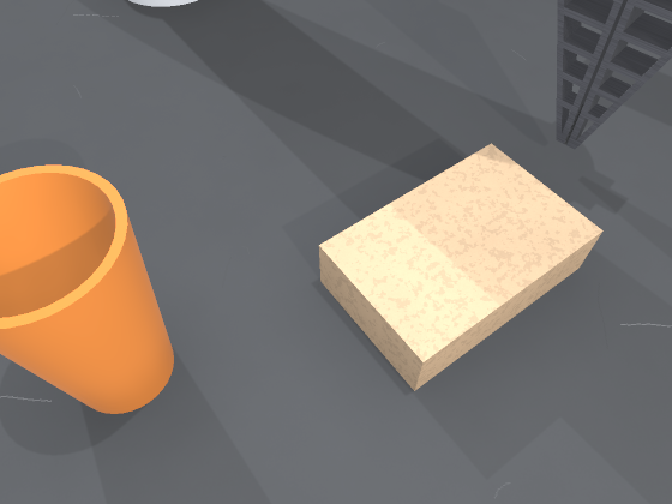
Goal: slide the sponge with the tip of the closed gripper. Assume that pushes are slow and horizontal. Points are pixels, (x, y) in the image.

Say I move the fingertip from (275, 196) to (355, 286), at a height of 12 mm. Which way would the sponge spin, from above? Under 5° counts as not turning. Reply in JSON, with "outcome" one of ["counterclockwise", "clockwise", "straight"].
{"outcome": "counterclockwise"}
